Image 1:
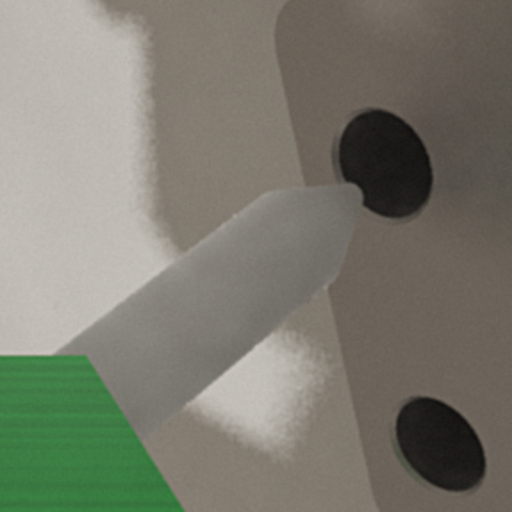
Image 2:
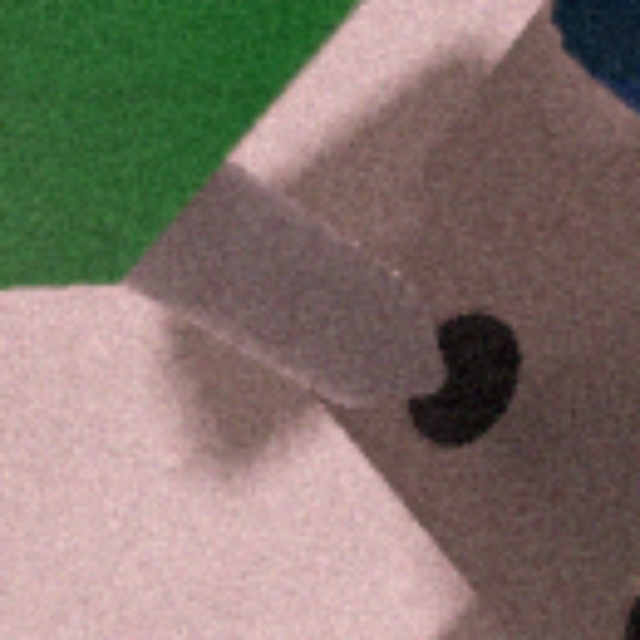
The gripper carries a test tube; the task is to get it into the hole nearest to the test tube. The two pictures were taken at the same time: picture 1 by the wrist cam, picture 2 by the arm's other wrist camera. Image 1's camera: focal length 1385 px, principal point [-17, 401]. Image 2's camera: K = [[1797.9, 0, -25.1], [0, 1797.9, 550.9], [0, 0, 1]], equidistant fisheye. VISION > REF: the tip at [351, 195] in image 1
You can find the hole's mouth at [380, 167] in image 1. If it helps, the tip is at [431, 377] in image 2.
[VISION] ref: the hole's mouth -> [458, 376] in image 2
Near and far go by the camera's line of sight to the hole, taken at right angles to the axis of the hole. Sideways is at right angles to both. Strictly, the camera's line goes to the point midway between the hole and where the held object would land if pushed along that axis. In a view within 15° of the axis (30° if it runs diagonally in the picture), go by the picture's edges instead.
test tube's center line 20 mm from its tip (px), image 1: [247, 278]
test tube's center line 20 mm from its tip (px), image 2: [311, 303]
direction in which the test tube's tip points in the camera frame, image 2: [0.69, 0.24, 0.68]
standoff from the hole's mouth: 5 mm
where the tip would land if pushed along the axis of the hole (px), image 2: [461, 393]
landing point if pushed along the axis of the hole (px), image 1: [377, 180]

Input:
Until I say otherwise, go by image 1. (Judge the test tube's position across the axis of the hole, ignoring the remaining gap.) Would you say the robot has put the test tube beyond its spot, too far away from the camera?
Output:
Yes

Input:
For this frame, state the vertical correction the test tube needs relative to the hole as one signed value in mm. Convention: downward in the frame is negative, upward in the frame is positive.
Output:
+1 mm

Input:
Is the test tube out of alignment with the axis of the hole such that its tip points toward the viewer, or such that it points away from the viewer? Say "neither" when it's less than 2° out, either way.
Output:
neither

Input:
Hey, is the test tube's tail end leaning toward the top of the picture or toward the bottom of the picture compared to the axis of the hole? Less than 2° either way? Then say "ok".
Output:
down

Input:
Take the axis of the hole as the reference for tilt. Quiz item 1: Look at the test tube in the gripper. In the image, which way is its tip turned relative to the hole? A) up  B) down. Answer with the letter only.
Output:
A
